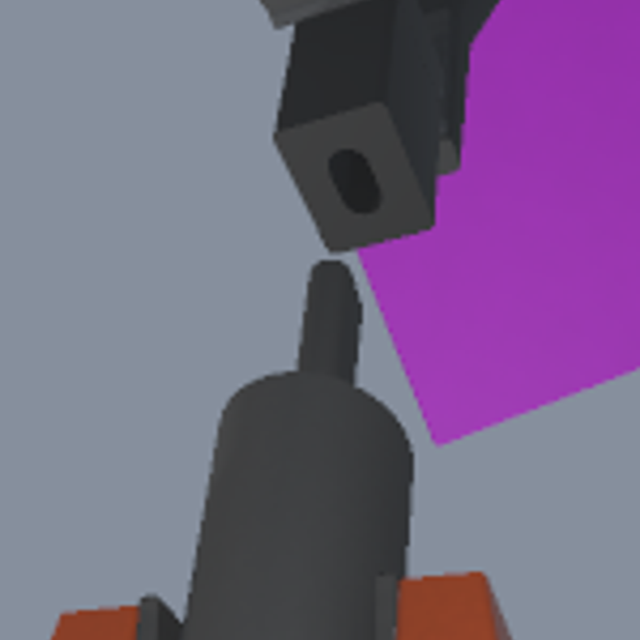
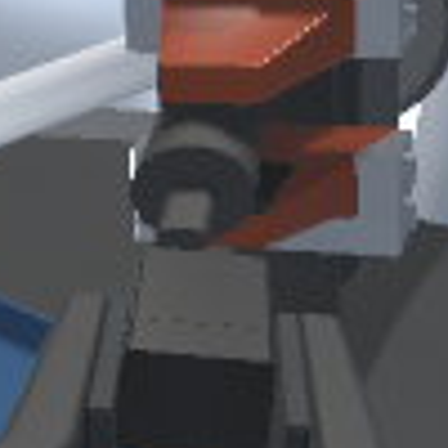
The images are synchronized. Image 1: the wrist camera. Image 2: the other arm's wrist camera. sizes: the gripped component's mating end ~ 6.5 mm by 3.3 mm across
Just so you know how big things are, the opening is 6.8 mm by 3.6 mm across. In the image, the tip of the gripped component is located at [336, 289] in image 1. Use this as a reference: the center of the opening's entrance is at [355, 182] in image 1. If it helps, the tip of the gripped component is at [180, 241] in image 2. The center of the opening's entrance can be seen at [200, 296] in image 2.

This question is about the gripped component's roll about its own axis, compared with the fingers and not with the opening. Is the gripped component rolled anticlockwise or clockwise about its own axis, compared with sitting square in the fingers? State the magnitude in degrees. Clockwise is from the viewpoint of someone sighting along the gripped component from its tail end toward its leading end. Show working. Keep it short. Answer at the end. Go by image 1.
Across its leading end, its midline runs from [316, 292] to [357, 287]
Square in the fingers, that would run from [316, 292] to [357, 287]
So it's rolled about 0°
Answer: 0°
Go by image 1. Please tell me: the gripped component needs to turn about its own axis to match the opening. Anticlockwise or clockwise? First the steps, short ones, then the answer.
Across its leading end, its midline runs from [316, 292] to [357, 287]
Matched to the opening, that would run from [316, 294] to [356, 285]
So it's rolled about 8° clockwise
Answer: Anticlockwise
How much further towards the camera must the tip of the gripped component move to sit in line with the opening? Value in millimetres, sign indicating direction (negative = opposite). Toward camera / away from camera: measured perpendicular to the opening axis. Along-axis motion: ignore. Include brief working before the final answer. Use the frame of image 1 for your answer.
Image 1: leading end at [336, 289], opening at [355, 182]
Image 2: leading end at [180, 241], opening at [200, 296]
Let g be the gap along the axis, d the offset away from image 1's camera, and s the offset to the right in image 1
s ≈ -0.4 mm
In image 1 it looks 8.0 mm out along the axis: 0.59 g + 0.81 d = 8.0
In image 2 it looks -2.7 mm across the axis (right is positive): 0.91 d + 0.42 s = -2.7
Solving: g = 17.4 mm, d = -2.8 mm
Answer: -2.8
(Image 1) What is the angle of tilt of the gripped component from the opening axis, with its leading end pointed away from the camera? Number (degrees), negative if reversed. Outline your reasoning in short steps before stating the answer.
If it were straight, the gripped component would be seen about 40° from end-on
It's seen about 44° from end-on
Its tail end leans 44 - 40 = 4° further from the camera, so its leading end points nearer to the camera
Answer: -4
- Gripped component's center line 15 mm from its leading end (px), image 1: [318, 438]
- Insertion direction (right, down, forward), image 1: [0.06, -0.77, 0.64]
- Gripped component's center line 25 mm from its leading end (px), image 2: [197, 171]
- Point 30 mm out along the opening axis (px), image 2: [205, 201]
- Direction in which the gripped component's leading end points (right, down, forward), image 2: [-0.06, 0.27, -0.96]
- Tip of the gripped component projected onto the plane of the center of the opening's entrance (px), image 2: [175, 302]
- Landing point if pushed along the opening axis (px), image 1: [354, 154]
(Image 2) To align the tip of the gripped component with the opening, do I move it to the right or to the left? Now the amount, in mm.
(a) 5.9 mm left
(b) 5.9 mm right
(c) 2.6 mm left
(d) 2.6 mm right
d
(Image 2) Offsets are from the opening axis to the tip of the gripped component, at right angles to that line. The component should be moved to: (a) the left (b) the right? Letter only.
b
